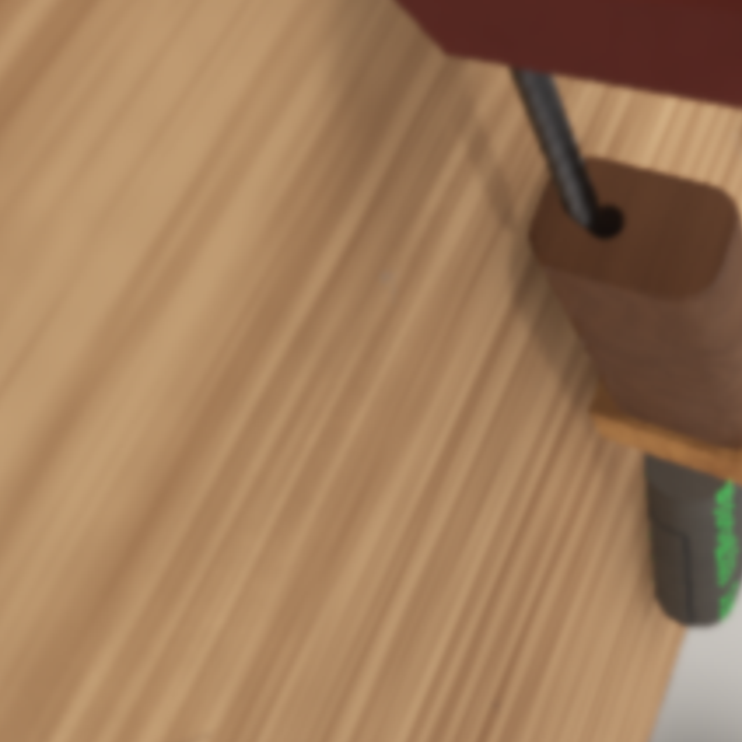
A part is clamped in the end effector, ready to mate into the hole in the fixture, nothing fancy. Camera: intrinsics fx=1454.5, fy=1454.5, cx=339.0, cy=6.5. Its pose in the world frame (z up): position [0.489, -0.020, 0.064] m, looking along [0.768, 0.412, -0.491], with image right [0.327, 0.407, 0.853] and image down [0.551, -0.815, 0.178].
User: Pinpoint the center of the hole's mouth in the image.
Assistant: [605, 221]
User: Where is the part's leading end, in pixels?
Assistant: [591, 231]
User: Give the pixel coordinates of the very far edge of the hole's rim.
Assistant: [598, 205]
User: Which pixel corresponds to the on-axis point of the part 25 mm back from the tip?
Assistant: [546, 114]
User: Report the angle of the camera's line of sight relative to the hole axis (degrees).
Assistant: 28°
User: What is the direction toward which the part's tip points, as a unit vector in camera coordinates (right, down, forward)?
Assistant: [0.31, 0.61, 0.73]
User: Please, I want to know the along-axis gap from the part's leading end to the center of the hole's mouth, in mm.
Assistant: 2.8 mm
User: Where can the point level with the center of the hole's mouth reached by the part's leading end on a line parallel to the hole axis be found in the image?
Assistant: [596, 241]
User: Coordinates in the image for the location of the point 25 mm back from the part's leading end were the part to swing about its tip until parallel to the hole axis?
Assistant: [545, 127]
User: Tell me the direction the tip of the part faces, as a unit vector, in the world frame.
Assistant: [1.00, -0.07, 0.02]
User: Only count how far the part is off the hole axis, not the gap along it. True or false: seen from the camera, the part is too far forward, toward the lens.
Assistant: True
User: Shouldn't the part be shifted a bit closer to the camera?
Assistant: No
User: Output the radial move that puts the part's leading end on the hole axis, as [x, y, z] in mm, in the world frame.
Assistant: [0.0, 2.8, 0.2]
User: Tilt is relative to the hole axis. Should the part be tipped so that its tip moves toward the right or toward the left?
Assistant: Its tip should move toward the right.
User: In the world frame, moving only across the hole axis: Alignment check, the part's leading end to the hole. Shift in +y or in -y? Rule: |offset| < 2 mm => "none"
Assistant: +y
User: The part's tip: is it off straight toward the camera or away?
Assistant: Toward, by 4°.
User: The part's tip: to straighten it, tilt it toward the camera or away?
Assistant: Away, by 4°.
